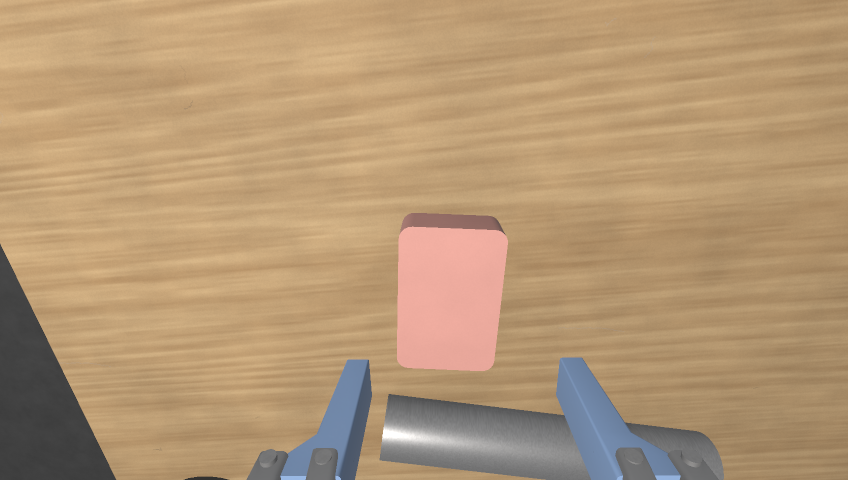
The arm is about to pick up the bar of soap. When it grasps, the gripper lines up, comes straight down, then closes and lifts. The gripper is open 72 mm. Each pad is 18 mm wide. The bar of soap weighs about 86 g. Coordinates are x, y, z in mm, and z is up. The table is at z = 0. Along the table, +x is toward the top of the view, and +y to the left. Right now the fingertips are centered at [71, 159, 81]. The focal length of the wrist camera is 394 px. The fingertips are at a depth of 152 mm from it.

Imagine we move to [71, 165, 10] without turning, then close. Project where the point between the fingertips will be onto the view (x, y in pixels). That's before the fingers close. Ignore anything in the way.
[443, 291]

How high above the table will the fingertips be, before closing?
10 mm

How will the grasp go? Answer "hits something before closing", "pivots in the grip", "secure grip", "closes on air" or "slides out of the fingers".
secure grip

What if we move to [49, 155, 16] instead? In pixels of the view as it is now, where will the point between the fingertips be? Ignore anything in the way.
[460, 331]

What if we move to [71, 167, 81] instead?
[443, 377]

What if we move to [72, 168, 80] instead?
[441, 373]
